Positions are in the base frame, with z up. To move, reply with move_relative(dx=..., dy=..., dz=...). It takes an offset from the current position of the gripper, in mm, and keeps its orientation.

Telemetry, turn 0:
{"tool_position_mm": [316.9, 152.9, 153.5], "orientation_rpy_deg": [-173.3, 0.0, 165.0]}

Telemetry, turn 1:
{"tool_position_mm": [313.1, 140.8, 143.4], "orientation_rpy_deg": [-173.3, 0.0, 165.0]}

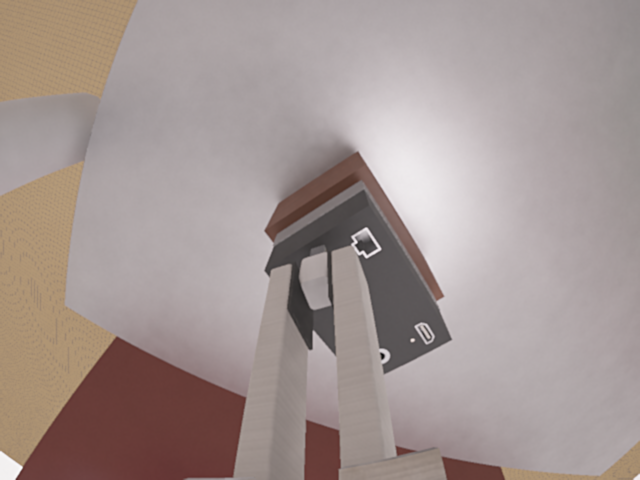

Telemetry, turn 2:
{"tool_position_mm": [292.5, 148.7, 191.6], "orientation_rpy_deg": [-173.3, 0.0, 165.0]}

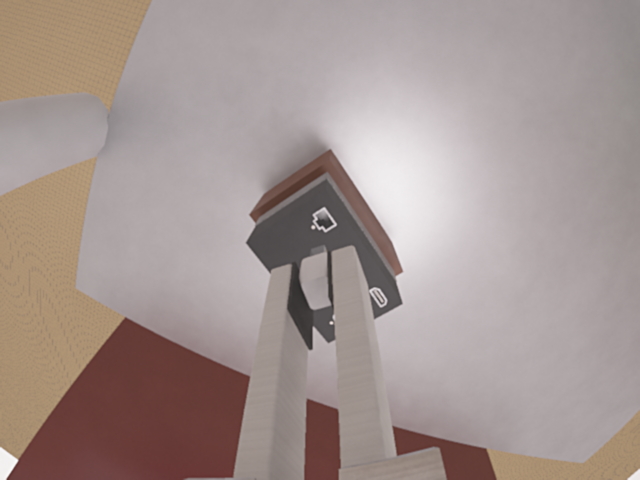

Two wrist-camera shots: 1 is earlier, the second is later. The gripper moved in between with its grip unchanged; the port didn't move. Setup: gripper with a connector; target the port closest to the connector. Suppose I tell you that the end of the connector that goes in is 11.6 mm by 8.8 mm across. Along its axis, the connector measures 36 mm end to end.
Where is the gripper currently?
[292.5, 148.7, 191.6]
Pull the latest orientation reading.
[-173.3, 0.0, 165.0]
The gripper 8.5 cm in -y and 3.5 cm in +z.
move_relative(dx=0.0, dy=-85.0, dz=35.0)
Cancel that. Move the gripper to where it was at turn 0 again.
move_relative(dx=24.4, dy=4.2, dz=-38.1)
